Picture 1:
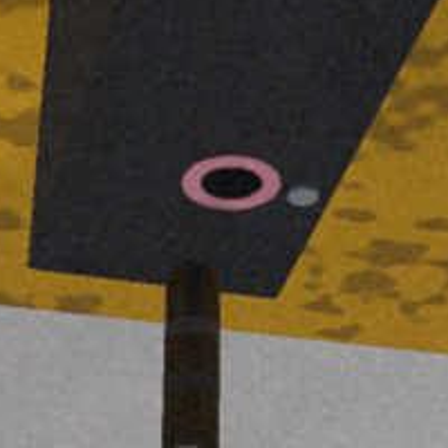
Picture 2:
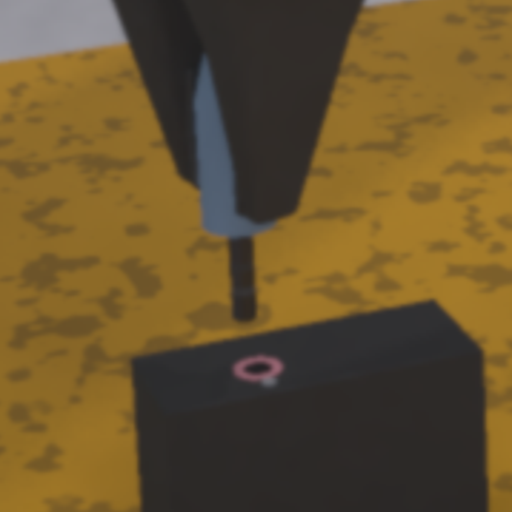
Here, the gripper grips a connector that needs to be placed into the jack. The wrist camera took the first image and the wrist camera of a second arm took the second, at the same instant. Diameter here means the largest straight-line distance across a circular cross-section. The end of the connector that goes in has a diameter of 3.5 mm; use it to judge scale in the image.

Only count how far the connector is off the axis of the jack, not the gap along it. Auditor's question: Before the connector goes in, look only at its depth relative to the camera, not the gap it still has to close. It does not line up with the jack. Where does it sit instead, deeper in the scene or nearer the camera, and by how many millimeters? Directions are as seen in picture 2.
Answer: Deeper in the scene, 2.0 mm
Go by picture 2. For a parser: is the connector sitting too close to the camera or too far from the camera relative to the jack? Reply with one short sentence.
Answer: It is too far from the camera.
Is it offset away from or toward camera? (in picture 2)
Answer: Away
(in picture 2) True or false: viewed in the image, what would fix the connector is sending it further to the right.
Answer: True
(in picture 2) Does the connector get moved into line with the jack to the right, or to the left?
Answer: right
